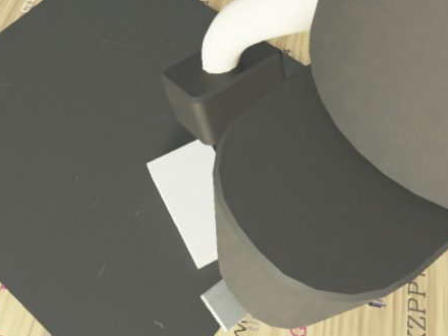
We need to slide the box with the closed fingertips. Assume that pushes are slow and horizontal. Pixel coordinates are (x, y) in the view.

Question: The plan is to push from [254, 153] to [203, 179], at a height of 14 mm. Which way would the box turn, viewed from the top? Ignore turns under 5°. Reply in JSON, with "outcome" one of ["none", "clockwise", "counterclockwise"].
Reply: {"outcome": "counterclockwise"}
